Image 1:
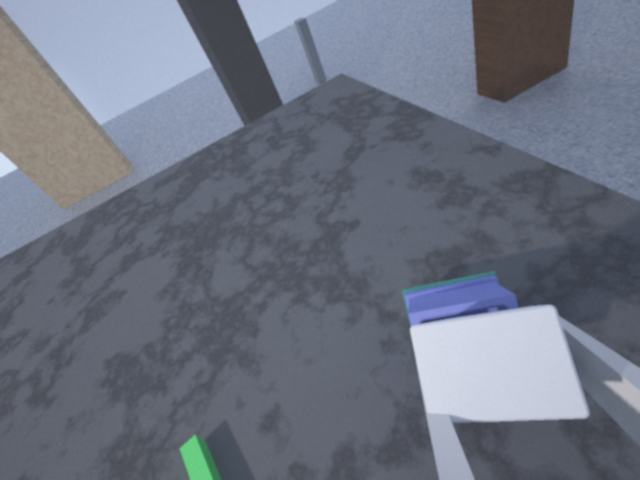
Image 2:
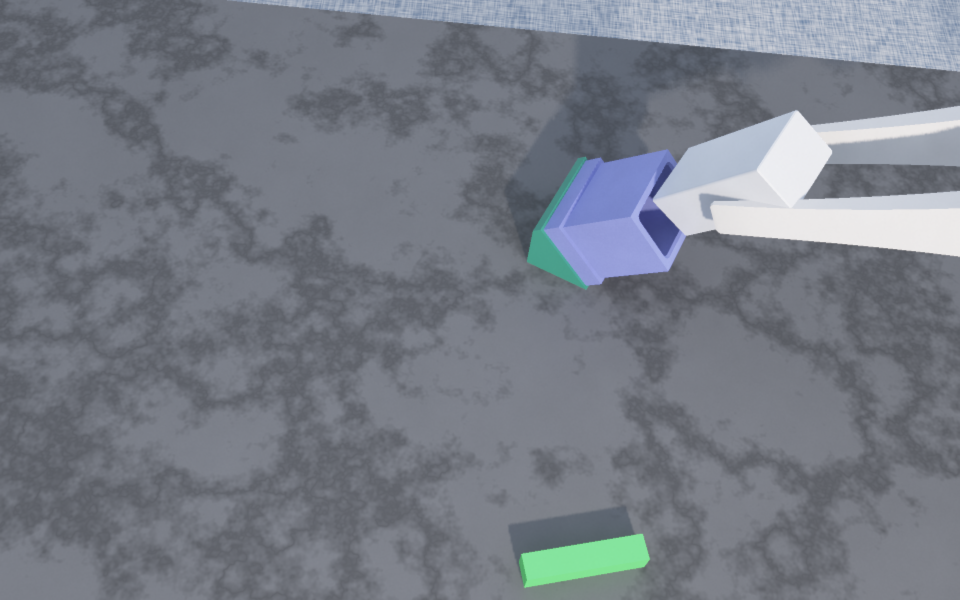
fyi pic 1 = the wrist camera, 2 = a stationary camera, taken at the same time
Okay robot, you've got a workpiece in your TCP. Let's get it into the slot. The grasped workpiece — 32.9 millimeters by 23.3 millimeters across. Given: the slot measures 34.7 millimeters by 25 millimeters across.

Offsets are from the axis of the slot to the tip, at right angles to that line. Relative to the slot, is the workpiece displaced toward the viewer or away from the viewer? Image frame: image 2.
Away from the viewer

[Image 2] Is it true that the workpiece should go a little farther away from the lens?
No

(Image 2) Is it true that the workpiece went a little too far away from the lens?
Yes

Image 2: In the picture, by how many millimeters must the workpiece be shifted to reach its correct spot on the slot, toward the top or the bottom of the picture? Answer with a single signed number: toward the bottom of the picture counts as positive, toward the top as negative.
+6.5 mm

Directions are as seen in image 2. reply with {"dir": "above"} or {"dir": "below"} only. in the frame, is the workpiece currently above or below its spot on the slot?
{"dir": "above"}

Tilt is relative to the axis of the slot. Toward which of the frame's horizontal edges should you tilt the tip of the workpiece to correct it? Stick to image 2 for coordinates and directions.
Toward the top edge

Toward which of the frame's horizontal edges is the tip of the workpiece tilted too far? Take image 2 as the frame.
Toward the bottom edge

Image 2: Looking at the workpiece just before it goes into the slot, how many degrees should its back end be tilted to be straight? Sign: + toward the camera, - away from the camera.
-16°
